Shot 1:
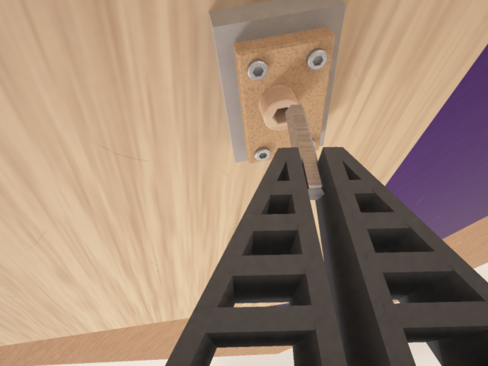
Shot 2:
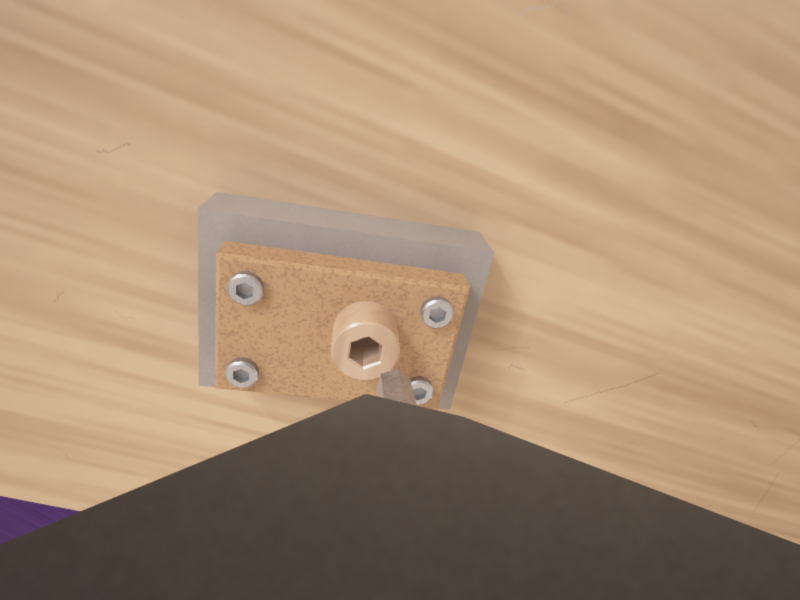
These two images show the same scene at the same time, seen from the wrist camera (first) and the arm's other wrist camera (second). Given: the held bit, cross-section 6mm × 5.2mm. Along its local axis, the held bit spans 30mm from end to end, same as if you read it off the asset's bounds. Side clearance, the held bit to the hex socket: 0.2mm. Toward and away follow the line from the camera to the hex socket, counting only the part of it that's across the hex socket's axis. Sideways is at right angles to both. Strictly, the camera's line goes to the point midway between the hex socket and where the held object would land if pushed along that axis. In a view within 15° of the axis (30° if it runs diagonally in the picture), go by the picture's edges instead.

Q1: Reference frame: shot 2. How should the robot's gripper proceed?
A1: Swing the held bit's rear end 9 degrees away from the camera, pivoting on its leading end. Twist it 5 degrees counterclockwise, as seen from its rear end. Move the held bit 4 mm left and 3 mm toward the camera. Then slide it straight in.
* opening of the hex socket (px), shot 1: [282, 115]
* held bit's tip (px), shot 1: [295, 111]
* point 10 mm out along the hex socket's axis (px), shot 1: [291, 136]
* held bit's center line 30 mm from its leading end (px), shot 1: [313, 192]
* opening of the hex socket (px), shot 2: [365, 352]
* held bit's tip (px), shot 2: [393, 383]
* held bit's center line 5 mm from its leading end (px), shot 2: [395, 398]
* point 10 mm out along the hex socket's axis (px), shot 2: [366, 387]
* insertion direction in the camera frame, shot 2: [-0.07, -0.44, 0.89]
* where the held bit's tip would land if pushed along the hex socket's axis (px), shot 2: [391, 365]
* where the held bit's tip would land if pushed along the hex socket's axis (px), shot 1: [289, 101]
